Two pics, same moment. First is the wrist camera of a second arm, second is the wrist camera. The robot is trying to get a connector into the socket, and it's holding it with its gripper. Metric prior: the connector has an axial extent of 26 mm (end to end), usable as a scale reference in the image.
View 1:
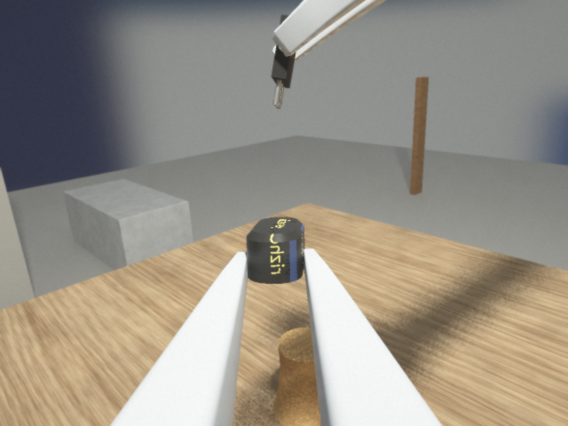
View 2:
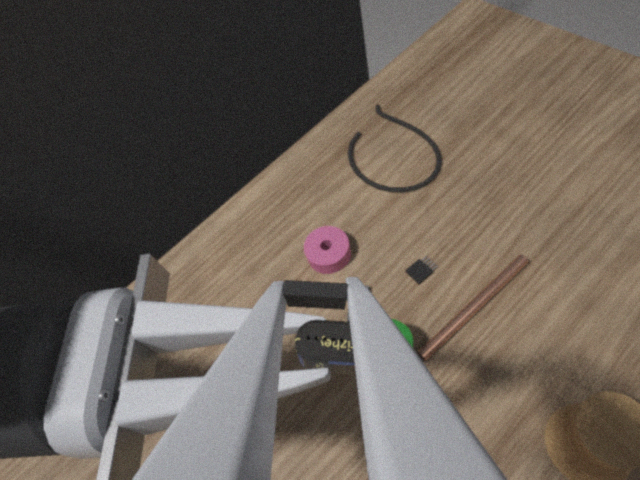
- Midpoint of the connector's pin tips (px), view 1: (277, 106)
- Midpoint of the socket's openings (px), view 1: (274, 226)
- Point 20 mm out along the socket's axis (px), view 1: (272, 168)
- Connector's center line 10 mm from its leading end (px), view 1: (282, 75)
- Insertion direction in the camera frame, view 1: [0.02, 0.98, 0.19]
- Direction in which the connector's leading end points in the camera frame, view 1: [-0.17, 0.97, 0.16]
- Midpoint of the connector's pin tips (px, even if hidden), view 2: (317, 306)
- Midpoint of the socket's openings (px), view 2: (325, 338)
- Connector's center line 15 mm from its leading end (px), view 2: (316, 296)
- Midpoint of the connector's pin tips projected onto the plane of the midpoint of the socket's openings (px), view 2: (321, 343)
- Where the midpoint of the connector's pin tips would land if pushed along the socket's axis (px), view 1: (280, 227)
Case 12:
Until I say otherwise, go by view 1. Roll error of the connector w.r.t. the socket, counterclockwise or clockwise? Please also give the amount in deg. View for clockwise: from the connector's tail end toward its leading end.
1° counterclockwise
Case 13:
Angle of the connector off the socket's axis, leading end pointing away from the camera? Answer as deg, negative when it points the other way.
-1
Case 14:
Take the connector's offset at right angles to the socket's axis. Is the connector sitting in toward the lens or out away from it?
in
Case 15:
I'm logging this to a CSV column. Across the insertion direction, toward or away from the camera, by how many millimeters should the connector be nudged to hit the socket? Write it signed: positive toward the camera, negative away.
-2
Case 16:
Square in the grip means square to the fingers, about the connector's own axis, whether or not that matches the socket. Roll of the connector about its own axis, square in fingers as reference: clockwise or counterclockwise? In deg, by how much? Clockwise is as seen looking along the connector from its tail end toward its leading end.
6° clockwise
